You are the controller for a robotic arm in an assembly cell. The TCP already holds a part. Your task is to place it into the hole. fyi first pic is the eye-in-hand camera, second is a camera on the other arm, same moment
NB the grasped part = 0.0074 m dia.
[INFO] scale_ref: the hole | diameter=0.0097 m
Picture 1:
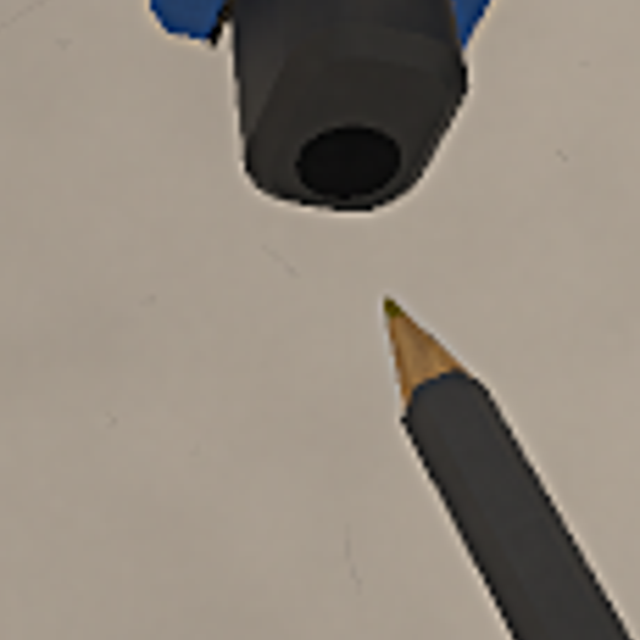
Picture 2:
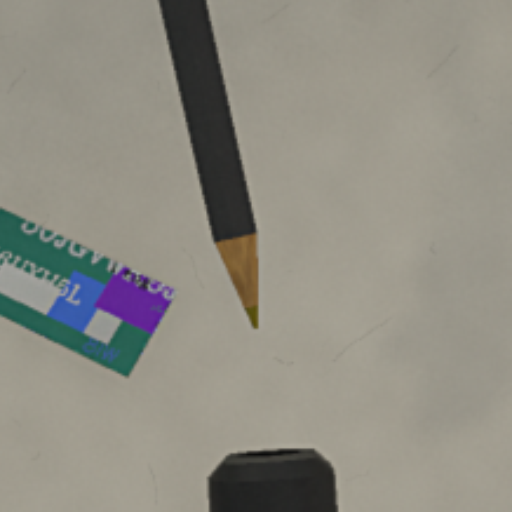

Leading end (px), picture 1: [386, 300]
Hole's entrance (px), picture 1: [349, 163]
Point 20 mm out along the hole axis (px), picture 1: [374, 329]
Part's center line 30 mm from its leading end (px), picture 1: [521, 545]
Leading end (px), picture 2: [256, 328]
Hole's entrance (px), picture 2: [268, 453]
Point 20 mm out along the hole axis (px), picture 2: [259, 317]
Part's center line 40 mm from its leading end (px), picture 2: [194, 52]
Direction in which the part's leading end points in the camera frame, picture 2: [0.21, 0.97, 0.12]
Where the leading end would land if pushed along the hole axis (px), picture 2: [264, 454]
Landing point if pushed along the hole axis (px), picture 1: [362, 149]

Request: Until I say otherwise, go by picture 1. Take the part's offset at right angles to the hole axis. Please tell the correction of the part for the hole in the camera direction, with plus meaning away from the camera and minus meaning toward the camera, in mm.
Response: +1.5 mm

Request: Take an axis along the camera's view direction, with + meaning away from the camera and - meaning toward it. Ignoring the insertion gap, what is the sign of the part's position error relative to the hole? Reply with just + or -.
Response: -

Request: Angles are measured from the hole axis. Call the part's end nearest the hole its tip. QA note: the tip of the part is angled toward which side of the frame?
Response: Left

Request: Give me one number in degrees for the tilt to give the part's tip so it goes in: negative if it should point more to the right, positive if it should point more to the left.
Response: -13°

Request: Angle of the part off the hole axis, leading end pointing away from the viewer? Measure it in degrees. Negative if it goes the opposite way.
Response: 8

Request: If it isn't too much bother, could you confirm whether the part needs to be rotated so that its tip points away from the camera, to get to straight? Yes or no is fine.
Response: No

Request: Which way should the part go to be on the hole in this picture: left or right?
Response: left

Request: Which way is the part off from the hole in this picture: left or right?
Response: right

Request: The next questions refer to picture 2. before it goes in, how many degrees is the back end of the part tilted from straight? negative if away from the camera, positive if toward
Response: +13°

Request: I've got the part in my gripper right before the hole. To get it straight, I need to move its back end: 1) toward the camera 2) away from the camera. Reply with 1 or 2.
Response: 2

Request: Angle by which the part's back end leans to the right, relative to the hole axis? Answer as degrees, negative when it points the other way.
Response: -9
